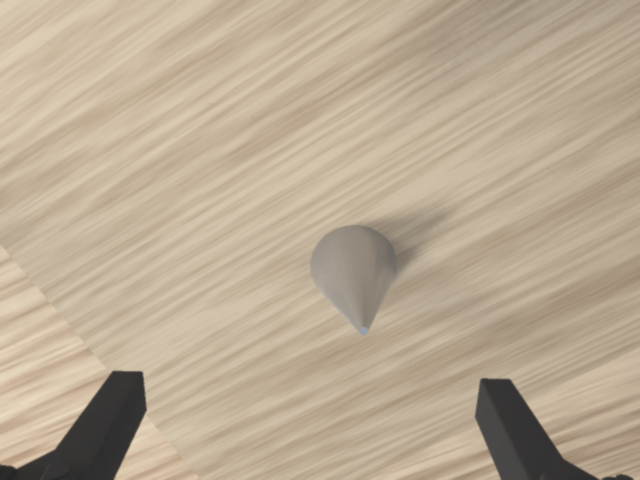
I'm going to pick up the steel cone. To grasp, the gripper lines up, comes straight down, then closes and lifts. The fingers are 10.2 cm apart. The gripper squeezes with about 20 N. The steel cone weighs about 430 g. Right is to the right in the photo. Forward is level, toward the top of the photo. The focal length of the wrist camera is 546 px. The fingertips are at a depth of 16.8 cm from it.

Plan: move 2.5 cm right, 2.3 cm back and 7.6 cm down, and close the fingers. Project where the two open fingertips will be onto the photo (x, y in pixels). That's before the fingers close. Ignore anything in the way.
(256, 334) and (481, 338)

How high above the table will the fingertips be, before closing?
7.5 cm

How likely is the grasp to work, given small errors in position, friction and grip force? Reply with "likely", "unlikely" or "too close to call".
too close to call

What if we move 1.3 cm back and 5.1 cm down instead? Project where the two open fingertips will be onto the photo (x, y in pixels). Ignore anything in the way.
(186, 342) and (439, 348)

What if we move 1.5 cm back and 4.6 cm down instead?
(184, 353) and (441, 358)
